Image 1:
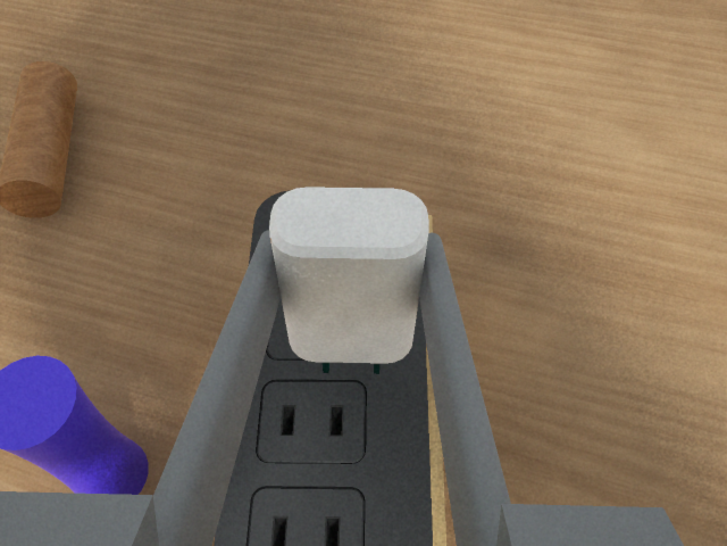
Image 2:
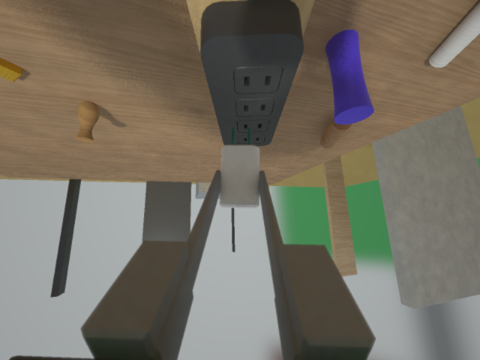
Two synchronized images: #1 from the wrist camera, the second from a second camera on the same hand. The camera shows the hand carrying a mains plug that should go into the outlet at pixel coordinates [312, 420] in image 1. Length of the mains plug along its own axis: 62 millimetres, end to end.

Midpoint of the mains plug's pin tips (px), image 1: [351, 362]
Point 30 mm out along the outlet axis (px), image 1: [298, 372]
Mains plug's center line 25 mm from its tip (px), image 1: [350, 315]
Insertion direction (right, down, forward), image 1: [0.06, 0.54, 0.84]
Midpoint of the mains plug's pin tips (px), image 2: [241, 129]
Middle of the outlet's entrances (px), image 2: [254, 108]
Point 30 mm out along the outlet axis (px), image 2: [256, 145]
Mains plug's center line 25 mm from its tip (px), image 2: [240, 159]
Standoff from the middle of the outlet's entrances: 11.1 mm
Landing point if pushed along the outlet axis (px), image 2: [240, 116]
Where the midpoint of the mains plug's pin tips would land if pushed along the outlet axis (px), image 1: [353, 380]
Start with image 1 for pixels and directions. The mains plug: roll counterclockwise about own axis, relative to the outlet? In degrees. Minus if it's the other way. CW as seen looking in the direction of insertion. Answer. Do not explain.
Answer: 0
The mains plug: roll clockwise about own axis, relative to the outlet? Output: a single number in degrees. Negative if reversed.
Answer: 0
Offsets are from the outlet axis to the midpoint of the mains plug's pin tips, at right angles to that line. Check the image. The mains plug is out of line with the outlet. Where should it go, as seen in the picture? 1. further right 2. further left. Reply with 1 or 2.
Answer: 2
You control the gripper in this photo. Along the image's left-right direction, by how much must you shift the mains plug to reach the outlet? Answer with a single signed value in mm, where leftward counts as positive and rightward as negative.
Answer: +12.9 mm
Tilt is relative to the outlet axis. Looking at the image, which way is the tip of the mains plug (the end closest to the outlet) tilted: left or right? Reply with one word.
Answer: left
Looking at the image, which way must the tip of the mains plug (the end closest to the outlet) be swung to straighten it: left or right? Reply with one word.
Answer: right
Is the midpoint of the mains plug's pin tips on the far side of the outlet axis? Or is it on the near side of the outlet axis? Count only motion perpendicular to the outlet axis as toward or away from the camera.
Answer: Far side
